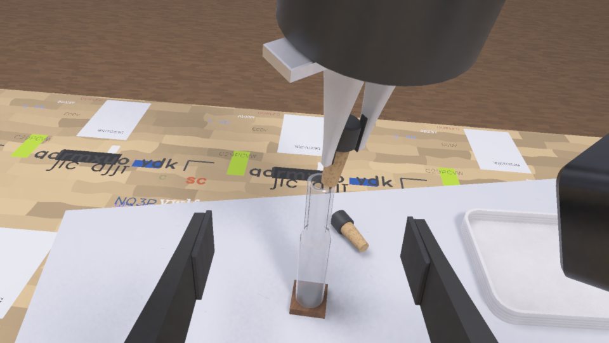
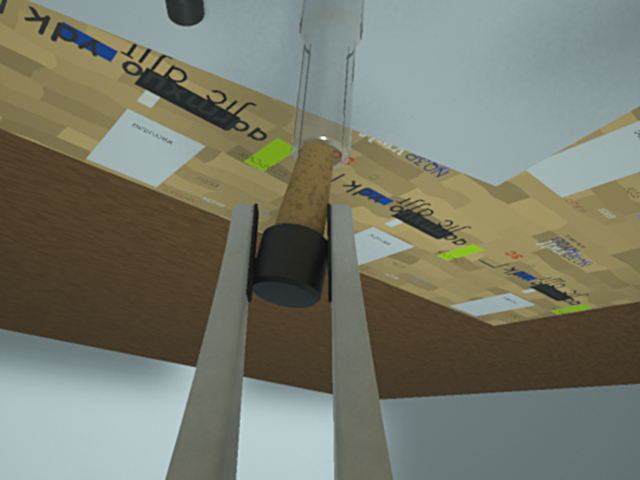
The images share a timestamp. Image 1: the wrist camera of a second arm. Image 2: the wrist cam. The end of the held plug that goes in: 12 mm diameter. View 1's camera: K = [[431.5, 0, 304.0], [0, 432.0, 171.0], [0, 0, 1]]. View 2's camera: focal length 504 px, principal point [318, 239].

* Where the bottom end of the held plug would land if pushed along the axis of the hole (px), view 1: [328, 186]
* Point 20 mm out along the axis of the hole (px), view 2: [314, 219]
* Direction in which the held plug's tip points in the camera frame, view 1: [-0.18, 0.79, 0.59]
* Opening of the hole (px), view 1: [321, 181]

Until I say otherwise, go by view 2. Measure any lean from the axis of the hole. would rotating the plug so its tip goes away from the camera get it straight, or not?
no
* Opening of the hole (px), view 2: [320, 155]
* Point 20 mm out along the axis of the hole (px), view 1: [324, 153]
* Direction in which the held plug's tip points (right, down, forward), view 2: [0.19, -0.87, 0.46]

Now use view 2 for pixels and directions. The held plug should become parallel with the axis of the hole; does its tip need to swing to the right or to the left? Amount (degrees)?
Left, 7°

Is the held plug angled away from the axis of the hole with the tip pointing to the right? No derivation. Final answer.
Yes
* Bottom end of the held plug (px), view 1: [329, 181]
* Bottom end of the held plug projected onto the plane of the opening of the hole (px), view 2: [318, 143]
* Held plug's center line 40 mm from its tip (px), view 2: [284, 293]
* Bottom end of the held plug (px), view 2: [317, 154]

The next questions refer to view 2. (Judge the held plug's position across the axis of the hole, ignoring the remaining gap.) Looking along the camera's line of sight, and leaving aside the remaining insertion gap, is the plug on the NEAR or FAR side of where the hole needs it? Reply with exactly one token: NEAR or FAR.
NEAR
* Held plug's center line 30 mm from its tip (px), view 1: [341, 137]
